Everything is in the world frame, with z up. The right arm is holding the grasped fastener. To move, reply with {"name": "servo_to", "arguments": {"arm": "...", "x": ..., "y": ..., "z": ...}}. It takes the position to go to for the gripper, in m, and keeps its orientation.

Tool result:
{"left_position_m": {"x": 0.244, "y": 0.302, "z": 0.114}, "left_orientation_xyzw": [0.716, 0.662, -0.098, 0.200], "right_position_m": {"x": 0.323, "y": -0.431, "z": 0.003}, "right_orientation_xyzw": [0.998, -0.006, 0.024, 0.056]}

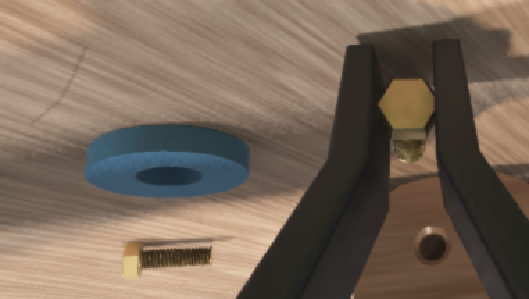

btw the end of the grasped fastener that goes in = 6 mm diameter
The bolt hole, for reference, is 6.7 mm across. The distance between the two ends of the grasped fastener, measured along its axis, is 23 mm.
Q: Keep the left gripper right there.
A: {"name": "servo_to", "arguments": {"arm": "left", "x": 0.244, "y": 0.302, "z": 0.114}}
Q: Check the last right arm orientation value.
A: [0.998, -0.006, 0.024, 0.056]
